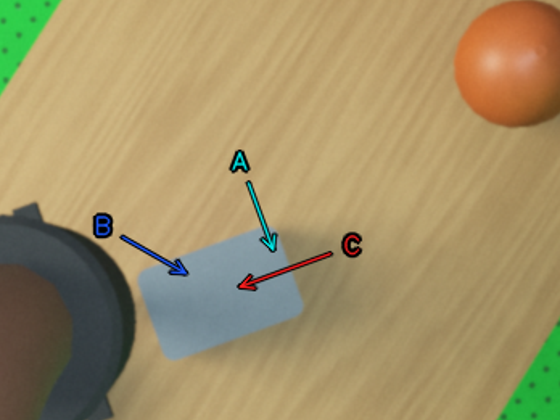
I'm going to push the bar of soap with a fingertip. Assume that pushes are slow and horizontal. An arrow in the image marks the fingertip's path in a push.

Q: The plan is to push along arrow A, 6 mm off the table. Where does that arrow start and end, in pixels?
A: From (248, 182) to (272, 249)

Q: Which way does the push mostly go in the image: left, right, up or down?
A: down

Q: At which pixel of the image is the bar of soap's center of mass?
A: (219, 292)

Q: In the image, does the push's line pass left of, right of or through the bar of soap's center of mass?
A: Right of it

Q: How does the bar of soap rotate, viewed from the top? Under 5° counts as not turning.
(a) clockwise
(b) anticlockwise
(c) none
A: a
